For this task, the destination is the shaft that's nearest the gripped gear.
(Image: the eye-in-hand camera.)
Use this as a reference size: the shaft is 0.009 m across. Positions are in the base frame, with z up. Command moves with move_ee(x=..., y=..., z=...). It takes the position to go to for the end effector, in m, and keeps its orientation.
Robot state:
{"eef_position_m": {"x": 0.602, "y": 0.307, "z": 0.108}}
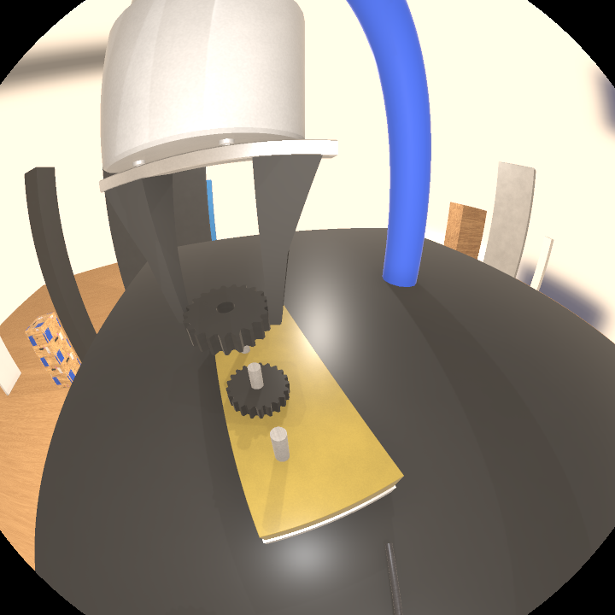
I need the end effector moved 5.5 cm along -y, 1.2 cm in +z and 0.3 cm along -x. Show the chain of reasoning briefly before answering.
Now at {"x": 0.602, "y": 0.307, "z": 0.108}
Move by {"x": -0.003, "y": -0.055, "z": 0.012}
x: 0.602 - 0.003 = 0.599
y: 0.307 - 0.055 = 0.252
z: 0.108 + 0.012 = 0.120
Answer: move_ee(x=0.599, y=0.252, z=0.120)
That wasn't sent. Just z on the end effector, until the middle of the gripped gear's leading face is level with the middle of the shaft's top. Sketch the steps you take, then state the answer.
Now at {"x": 0.602, "y": 0.307, "z": 0.108}
Move by {"x": 0.000, "y": 0.000, "z": -0.042}
x: 0.602 + 0.000 = 0.602
y: 0.307 + 0.000 = 0.307
z: 0.108 - 0.042 = 0.066
Answer: move_ee(x=0.602, y=0.307, z=0.066)
